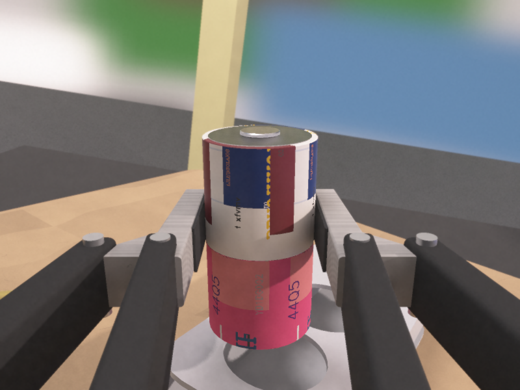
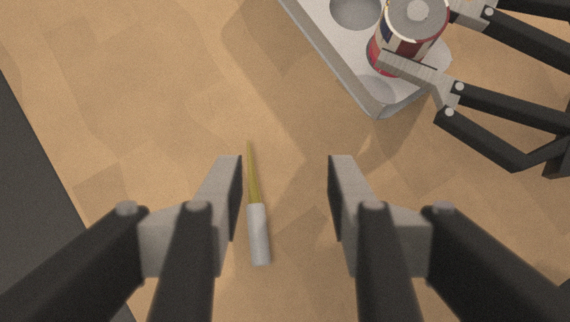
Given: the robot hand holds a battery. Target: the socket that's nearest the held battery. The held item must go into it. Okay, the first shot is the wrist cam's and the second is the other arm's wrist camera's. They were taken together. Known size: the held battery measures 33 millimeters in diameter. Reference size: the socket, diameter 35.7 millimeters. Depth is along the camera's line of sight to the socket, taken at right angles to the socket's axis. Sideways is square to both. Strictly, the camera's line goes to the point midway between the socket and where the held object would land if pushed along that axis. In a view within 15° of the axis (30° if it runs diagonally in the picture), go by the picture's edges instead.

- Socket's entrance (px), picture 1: (275, 354)
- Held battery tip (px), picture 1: (259, 318)
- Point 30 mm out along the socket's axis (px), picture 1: (289, 276)
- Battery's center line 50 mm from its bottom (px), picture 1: (259, 171)
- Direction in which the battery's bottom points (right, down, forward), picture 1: [0.00, 0.95, 0.32]
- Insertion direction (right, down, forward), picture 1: [-0.14, 0.94, 0.32]
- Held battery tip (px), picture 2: (394, 52)
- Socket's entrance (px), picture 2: (392, 52)
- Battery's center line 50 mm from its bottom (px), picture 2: (412, 20)
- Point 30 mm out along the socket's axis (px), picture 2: (404, 29)
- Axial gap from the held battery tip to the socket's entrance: 13.7 mm
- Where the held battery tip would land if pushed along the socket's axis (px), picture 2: (389, 62)
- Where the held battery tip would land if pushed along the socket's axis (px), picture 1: (254, 353)
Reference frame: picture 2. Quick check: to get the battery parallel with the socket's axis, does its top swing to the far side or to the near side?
Far side
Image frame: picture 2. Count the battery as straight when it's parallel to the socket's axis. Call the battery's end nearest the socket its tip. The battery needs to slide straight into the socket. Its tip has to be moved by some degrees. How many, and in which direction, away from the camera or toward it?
8 degrees, toward the camera.
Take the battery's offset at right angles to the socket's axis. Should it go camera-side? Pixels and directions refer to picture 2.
No.
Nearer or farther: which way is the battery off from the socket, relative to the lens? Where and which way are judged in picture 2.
Nearer
